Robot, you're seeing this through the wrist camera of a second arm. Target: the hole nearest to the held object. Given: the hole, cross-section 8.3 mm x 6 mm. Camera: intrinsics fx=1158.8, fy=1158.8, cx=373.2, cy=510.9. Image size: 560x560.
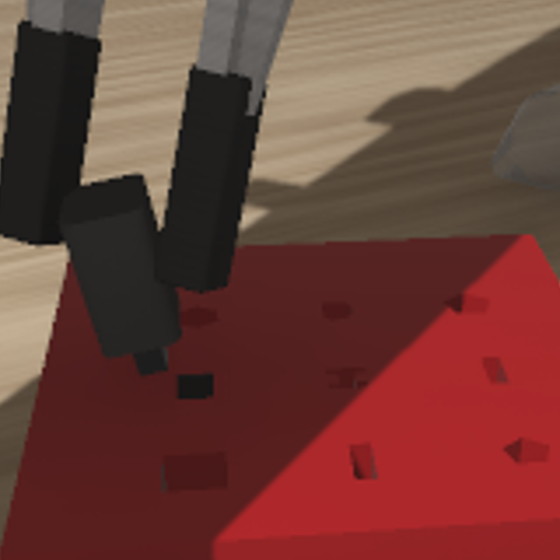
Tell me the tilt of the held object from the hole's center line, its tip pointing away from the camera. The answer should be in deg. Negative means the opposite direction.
-3

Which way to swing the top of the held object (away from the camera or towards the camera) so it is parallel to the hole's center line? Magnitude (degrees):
Towards, 3°

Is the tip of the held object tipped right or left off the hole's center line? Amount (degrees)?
Right, 9°

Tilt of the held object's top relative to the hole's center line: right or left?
Left

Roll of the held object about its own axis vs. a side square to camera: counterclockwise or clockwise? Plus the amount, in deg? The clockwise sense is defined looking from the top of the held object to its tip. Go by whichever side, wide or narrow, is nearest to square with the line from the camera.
Hard to tell from this view: somewhere between 43° clockwise and 3° clockwise. I'd look again from closer, or from another side.

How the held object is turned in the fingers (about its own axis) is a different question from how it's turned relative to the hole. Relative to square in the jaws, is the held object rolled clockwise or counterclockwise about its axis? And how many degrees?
Hard to tell from this view: somewhere between 7° counterclockwise and 46° counterclockwise. I'd look again from closer, or from another side.

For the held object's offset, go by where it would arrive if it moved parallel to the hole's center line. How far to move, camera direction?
4.0 mm toward the camera.

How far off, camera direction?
4.0 mm too far from the camera.

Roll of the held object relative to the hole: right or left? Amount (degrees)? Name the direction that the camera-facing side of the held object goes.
Unclear from this view: somewhere between 17° left and 22° right. I'd look again from closer, or from another side.
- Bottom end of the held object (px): [154, 364]
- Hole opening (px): [195, 386]
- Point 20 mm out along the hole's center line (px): [185, 281]
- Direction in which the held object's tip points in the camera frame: [0.17, 0.81, 0.56]
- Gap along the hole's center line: 2.7 mm
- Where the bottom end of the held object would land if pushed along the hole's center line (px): [156, 378]
